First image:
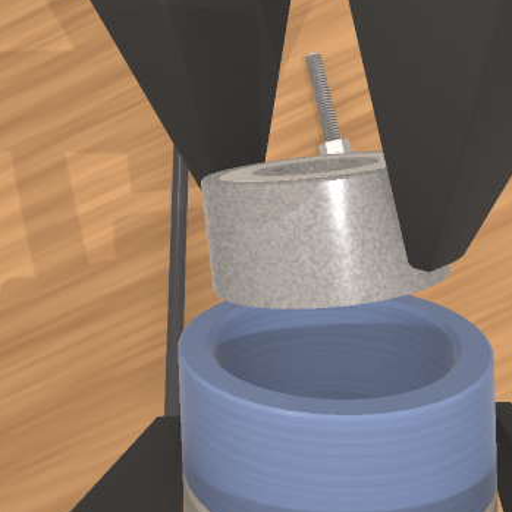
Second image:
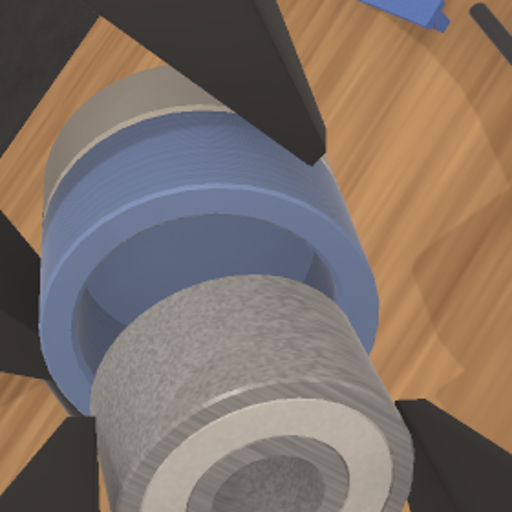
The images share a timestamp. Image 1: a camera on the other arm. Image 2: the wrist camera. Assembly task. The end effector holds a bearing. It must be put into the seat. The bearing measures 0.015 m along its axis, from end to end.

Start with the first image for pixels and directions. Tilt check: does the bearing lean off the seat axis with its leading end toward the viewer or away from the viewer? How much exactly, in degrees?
Toward, 7°

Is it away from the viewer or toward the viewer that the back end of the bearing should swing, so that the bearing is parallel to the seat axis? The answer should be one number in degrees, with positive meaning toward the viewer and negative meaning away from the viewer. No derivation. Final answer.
7

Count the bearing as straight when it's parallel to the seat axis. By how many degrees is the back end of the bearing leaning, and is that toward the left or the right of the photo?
6°, toward the left.

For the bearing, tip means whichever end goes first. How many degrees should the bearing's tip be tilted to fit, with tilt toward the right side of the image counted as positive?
-6°

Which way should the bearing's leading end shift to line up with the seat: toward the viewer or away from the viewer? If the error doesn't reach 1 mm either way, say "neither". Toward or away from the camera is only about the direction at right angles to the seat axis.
Toward

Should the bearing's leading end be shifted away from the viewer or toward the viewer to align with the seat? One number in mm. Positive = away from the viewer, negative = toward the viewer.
-1.6

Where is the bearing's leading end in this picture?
(329, 275)

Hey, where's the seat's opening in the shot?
(331, 338)

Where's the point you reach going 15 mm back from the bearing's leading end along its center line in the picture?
(315, 169)

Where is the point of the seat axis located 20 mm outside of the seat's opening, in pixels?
(326, 196)

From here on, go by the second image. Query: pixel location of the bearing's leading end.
(226, 386)

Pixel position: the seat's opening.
(209, 328)

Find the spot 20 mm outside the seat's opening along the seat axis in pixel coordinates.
(232, 463)

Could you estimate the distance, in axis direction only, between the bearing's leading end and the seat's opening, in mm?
8.3 mm

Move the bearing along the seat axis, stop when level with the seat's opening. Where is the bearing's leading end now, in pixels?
(217, 335)

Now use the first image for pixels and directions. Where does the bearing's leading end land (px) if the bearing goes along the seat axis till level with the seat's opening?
(331, 333)
